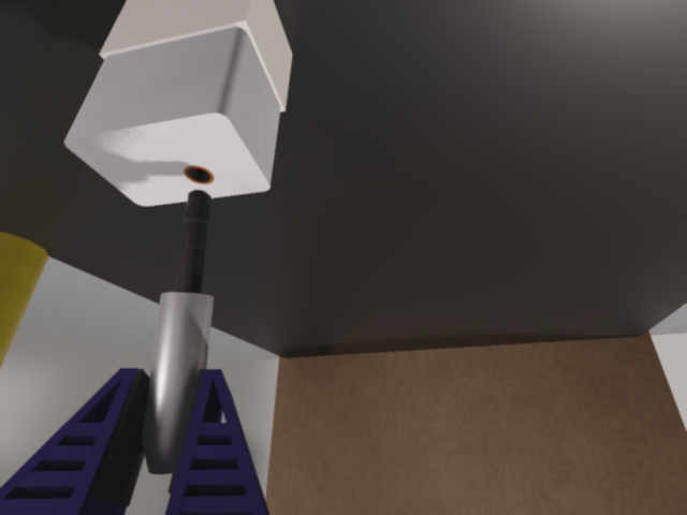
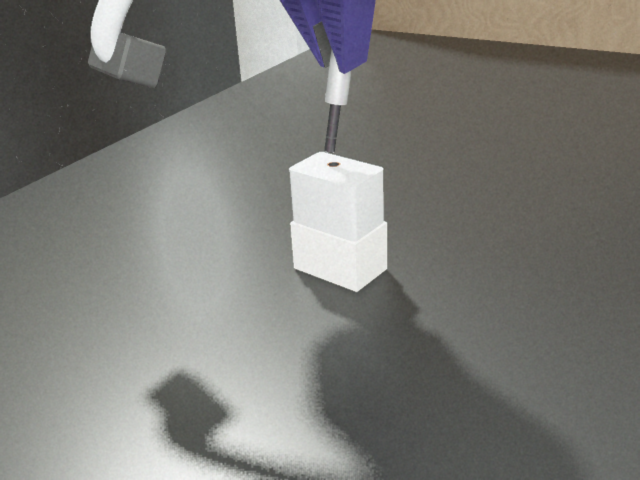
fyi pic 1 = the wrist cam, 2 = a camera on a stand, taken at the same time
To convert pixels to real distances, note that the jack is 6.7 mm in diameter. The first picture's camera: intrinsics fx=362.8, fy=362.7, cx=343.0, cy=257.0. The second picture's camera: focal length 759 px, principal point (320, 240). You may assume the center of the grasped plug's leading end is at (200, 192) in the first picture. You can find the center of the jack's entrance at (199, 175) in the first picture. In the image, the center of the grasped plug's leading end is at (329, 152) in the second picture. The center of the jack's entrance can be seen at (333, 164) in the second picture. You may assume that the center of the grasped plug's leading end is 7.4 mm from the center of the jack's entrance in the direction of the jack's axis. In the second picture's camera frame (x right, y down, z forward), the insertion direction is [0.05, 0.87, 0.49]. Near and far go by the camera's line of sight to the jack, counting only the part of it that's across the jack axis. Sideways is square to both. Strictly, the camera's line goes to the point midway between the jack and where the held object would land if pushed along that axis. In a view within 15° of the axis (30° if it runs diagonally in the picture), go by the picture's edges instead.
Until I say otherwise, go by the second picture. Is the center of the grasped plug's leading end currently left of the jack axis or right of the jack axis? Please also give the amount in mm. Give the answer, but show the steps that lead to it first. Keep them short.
Tip at (329, 152), jack at (333, 164)
Gap along the axis ≈ 7.4 mm
Pushed straight in, it lands at (329, 163)
Its miss has a component of 3.8 px left
Scale that way ≈ 1.67 px/mm
Offset = 3.8 / 1.67 = 2.3 mm
Answer: Left, 2.3 mm

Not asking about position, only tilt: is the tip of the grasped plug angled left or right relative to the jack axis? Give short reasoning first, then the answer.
Tip at (329, 152)
30 mm back along its center line: (335, 102)
If it were straight, that would be at (326, 104)
The difference has a component of 9.1 px right
At about 1.73 px/mm, that's 9.1 / 1.73 = 5.3 mm
Its rear end leans asin(5.3 / 30) = 10° that way, so its tip points left
Answer: Left

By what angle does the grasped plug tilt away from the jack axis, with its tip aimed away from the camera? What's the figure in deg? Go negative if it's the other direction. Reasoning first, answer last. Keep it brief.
If it were straight, the grasped plug would be seen about 67° from end-on
It's seen about 76° from end-on
Its rear end leans 76 - 67 = 9° farther from the camera, so its tip points closer to the camera
Answer: -9

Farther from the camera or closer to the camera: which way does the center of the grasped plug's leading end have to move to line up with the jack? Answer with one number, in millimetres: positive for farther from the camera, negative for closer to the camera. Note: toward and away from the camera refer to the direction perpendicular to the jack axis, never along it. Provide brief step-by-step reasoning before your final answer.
The second picture: tip at (329, 152), jack at (333, 164)
The first picture: tip at (200, 192), jack at (199, 175)
Let g be the gap along the axis, d the offset away from the second picture's camera, and s the offset to the right in the second picture
s ≈ -2.3 mm
In the second picture it looks 7.1 mm out along the axis: 0.92 g + 0.4 d = 7.1
In the first picture it looks 1.3 mm across the axis (right is positive): 0.98 d - 0.2 s = 1.3
Solving: g = 7.3 mm, d = 0.9 mm
Answer: -0.9
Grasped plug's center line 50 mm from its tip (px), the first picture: (178, 373)
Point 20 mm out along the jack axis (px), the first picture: (184, 232)
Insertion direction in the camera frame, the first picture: [0.02, -0.89, 0.46]
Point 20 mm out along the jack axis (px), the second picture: (332, 132)
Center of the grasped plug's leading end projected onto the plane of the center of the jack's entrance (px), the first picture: (205, 172)

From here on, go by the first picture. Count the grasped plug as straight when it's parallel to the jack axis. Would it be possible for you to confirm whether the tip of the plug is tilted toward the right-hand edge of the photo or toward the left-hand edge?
It is tilted toward the left-hand edge.
